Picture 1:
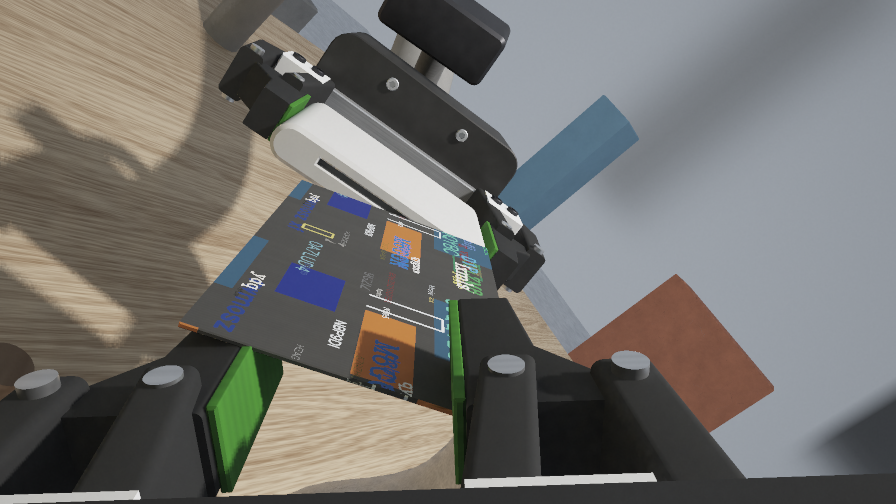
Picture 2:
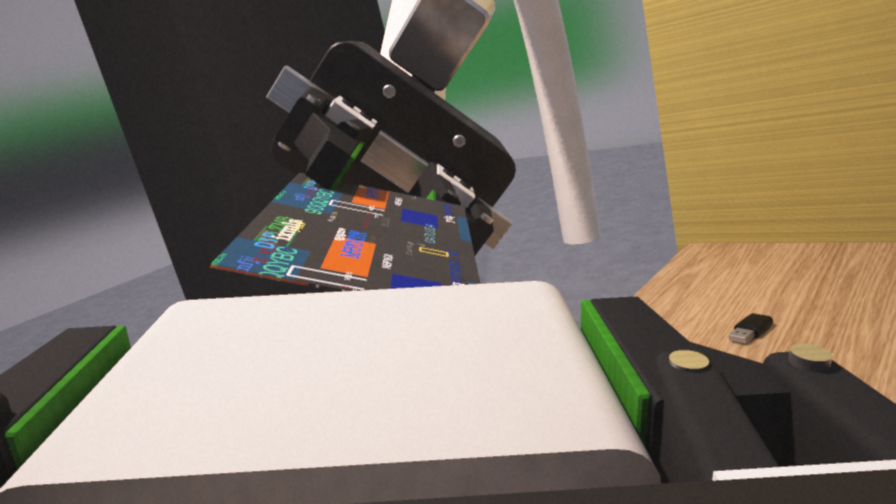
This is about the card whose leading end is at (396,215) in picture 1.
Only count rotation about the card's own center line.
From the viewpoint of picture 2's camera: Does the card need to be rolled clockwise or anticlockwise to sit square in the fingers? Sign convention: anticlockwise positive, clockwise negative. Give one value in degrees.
-23.0
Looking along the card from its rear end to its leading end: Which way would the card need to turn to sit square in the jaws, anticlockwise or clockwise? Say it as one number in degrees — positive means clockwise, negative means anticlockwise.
-23.0
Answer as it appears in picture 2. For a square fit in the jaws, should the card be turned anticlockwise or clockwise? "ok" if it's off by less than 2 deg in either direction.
Clockwise
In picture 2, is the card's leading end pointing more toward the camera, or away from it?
Toward
